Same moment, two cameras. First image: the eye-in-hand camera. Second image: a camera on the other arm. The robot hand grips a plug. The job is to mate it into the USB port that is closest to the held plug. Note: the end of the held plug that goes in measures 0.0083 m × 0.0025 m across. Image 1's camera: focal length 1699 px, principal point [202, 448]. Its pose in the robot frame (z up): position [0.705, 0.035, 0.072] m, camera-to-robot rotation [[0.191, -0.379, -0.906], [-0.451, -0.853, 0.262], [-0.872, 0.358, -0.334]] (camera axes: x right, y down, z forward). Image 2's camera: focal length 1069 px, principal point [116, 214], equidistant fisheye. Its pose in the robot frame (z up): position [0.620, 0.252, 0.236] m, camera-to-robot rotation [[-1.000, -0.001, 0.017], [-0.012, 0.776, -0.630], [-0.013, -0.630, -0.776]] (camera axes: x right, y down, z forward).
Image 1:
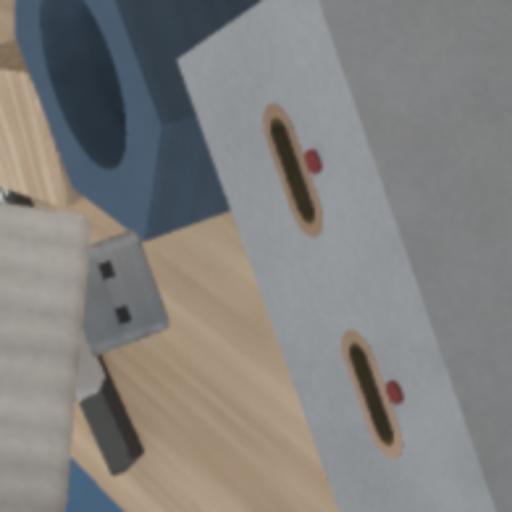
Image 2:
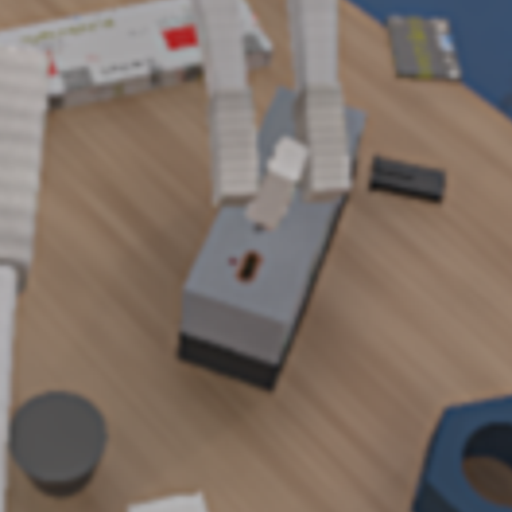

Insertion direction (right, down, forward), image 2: [0.01, 0.63, 0.78]
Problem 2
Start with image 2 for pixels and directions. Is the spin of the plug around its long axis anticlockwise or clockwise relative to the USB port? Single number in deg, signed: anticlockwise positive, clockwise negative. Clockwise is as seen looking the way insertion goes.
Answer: 0
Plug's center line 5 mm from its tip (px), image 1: [92, 300]
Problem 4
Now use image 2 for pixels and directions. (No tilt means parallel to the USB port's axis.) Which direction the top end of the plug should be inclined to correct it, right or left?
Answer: It should be inclined to the left.
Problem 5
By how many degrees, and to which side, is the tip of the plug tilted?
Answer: 10° to the left
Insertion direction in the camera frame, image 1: [0.87, -0.36, 0.33]
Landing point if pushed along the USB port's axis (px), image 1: [308, 221]
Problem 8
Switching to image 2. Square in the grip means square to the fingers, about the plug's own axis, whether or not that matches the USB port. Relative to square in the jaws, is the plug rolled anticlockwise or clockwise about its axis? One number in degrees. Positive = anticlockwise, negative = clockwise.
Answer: -27
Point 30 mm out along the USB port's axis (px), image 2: [259, 192]
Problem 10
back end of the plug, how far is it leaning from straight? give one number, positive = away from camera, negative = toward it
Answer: -2°
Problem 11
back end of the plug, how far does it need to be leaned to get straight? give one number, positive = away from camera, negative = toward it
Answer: +2°
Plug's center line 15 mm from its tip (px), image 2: [277, 186]
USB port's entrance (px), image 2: [249, 267]
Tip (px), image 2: [261, 221]
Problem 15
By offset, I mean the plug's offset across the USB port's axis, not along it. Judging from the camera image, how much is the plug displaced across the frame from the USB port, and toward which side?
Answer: 1.4 mm toward the right
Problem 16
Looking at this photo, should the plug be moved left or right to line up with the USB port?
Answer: It should be moved left.
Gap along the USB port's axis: 0.0143 m
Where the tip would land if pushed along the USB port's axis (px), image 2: [256, 255]
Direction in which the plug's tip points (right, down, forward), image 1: [0.92, -0.36, 0.16]
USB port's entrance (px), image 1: [293, 170]
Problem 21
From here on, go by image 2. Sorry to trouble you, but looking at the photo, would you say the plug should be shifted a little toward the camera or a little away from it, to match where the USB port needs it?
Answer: toward
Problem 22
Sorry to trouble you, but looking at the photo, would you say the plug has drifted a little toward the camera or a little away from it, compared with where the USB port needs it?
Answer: away
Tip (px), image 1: [152, 278]
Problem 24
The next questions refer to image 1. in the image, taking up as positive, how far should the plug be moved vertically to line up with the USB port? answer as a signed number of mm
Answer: +4.2 mm
